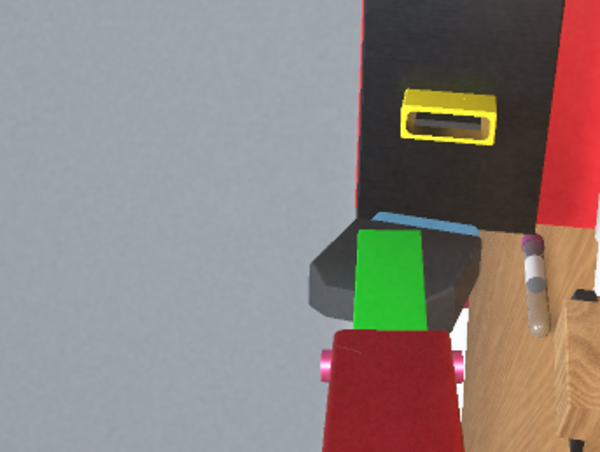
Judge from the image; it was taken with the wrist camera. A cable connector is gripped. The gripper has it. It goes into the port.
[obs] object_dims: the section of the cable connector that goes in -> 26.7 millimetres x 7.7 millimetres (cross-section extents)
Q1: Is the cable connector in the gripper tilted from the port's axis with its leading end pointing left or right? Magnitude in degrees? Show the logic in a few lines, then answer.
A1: Leading end at (426, 232)
10 mm back along its center line: (415, 247)
If it were straight, that would be at (423, 254)
The difference has a component of 8.7 px left
At about 4.22 px/mm, that's 8.7 / 4.22 = 2.1 mm
Its back end leans asin(2.1 / 10) = 12° that way, so its leading end points right
Answer: right, 12°

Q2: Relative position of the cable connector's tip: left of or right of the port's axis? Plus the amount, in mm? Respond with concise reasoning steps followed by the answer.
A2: Leading end at (426, 232), port at (448, 125)
Gap along the axis ≈ 68.1 mm
Pushed straight in, it lands at (438, 124)
Its miss has a component of 9.4 px left
Scale that way ≈ 3.08 px/mm
Offset = 9.4 / 3.08 = 3.1 mm
Answer: left, 3.1 mm

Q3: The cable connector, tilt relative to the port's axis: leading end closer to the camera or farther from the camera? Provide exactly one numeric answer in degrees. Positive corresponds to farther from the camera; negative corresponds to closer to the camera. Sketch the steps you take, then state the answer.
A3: Leading end at (426, 232)
10 mm back along its center line: (415, 247)
If it were straight, that would be at (423, 254)
The difference has a component of 5.6 px closer to the camera
At about 3.63 px/mm, that's 5.6 / 3.63 = 1.5 mm
Its back end leans asin(1.5 / 10) = 9° that way, so its leading end points farther from the camera
Answer: 9

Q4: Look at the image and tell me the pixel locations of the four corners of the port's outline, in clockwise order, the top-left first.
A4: (406, 110), (491, 117), (489, 141), (405, 133)

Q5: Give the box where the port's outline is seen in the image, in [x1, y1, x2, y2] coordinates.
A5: [405, 110, 491, 141]

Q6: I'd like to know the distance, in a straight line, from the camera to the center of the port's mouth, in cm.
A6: 26.8 cm

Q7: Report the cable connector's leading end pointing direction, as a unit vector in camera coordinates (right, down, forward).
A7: [0.29, -0.19, 0.94]
